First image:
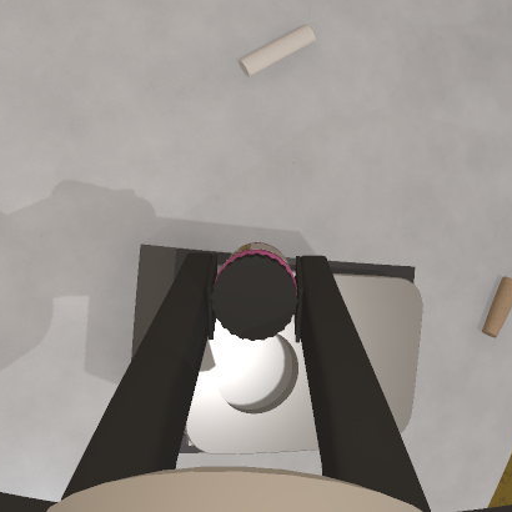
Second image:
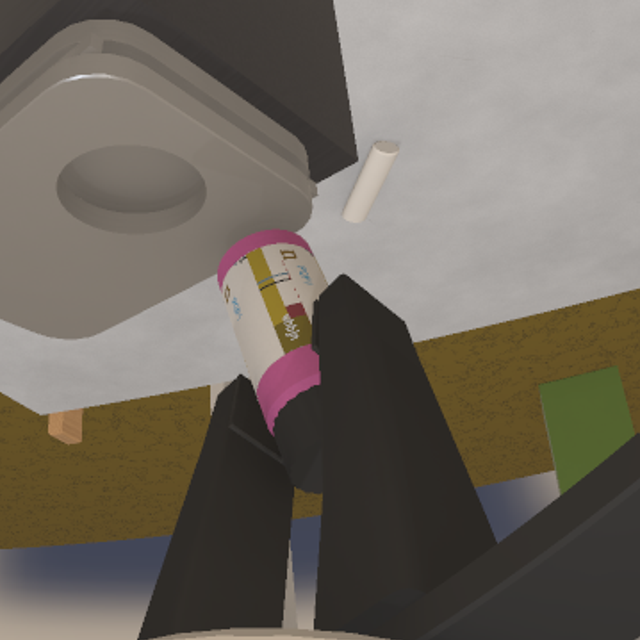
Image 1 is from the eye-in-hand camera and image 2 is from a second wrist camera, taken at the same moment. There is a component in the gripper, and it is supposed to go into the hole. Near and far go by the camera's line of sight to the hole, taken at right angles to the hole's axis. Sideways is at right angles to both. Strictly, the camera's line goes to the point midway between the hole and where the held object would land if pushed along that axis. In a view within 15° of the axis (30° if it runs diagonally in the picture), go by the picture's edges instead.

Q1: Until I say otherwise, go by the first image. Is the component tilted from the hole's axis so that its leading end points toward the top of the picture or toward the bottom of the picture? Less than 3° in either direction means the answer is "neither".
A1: Up

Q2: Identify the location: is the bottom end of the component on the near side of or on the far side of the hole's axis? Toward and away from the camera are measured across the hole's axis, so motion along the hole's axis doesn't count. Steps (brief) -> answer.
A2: The first image: leading end at (257, 274), hole at (258, 372)
The second image: leading end at (263, 263), hole at (131, 192)
Let g be the gap along the axis, d the offset away from the first image's camera, and s the offset downward in the first image
s ≈ -34.9 mm
In the first image it looks -20.5 mm out along the axis: 0.41 g + 0.9 d + 0.17 s = -20.5
In the second image it looks 15.9 mm out along the axis: 0.81 g + 0.3 d - 0.5 s = 15.9
Solving: g = 4.9 mm, d = -18.4 mm
So: Near side

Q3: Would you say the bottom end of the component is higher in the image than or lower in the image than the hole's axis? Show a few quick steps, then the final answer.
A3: Leading end at (257, 274), hole at (258, 372)
Gap along the axis ≈ 4.8 mm
Pushed straight in, it lands at (253, 273)
Its miss has a component of 89.1 px toward the top of the picture
Scale that way ≈ 2.55 px/mm
Offset = 89.1 / 2.55 = 34.9 mm
So: Higher

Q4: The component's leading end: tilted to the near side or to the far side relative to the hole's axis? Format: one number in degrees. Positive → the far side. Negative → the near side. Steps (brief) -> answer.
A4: Leading end at (257, 274)
50 mm back along its center line: (255, 293)
If it were straight, that would be at (314, 284)
The difference has a component of 47.3 px to the near side
At about 3.14 px/mm, that's 47.3 / 3.14 = 15.1 mm
Its rear end leans asin(15.1 / 50) = 18° that way, so its leading end points to the far side
So: 18
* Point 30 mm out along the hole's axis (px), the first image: (287, 391)
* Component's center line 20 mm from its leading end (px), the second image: (285, 318)
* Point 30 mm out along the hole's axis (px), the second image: (126, 310)
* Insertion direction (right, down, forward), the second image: [-0.09, -0.83, 0.56]
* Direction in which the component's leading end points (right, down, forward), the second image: [-0.31, -0.60, 0.73]
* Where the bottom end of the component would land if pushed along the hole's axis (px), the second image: (262, 246)

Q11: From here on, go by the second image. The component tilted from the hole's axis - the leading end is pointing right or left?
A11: Left

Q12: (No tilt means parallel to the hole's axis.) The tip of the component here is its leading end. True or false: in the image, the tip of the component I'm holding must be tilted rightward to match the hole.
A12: True
